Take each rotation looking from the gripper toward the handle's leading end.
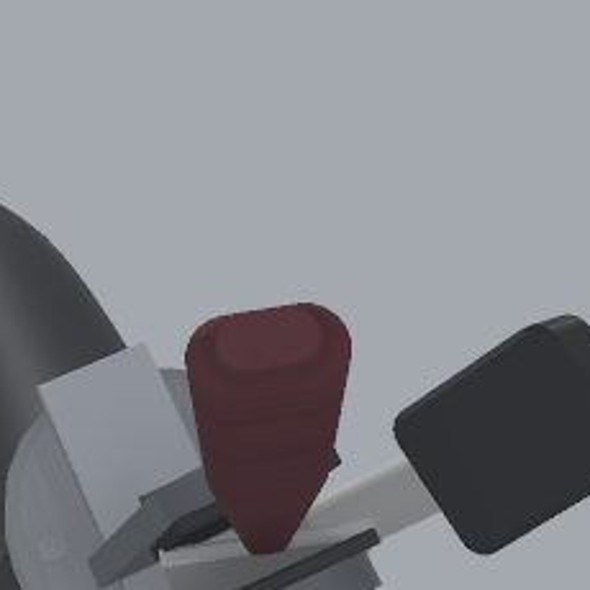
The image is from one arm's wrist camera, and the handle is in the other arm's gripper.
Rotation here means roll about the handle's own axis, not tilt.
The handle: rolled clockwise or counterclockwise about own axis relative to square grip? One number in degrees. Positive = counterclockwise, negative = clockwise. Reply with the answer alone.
16
